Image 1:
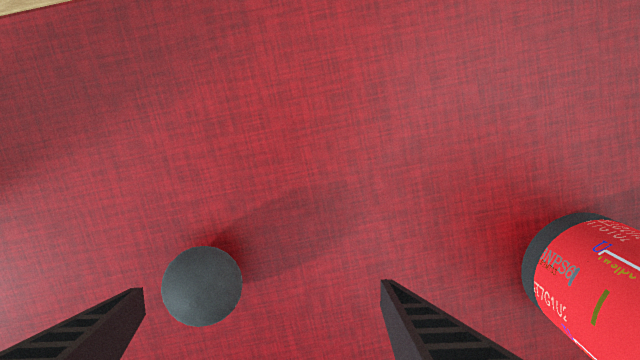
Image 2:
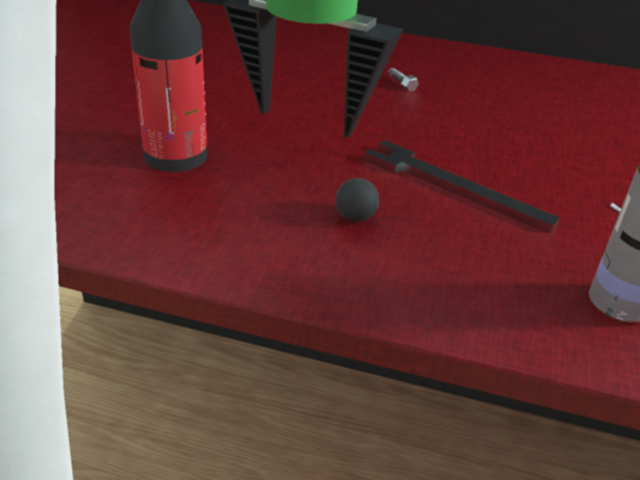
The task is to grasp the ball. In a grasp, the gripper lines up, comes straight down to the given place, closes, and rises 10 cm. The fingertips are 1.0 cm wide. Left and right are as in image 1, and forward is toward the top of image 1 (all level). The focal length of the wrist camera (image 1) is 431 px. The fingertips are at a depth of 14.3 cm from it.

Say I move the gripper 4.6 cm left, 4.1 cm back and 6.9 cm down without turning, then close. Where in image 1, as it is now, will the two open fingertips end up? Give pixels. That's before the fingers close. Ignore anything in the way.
[109, 311] and [264, 305]

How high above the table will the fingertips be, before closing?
3.8 cm

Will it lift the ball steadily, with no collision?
No.

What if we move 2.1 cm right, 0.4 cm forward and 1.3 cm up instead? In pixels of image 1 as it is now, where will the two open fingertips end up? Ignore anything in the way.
[200, 308] and [457, 299]

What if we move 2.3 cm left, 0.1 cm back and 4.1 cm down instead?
[125, 258] and [310, 252]
